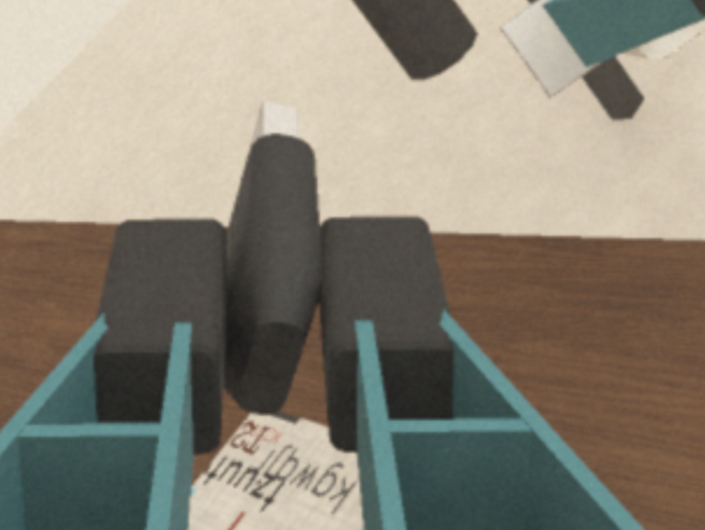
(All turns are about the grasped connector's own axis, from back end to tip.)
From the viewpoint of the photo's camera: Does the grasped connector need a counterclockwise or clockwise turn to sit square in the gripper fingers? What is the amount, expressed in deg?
counterclockwise, 14.3°

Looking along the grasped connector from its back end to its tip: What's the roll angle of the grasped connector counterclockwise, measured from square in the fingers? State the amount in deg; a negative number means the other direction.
-14.3

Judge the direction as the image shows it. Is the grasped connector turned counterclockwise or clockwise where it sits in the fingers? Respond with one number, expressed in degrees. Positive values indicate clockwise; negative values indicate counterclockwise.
14.3

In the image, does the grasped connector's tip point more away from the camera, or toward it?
away
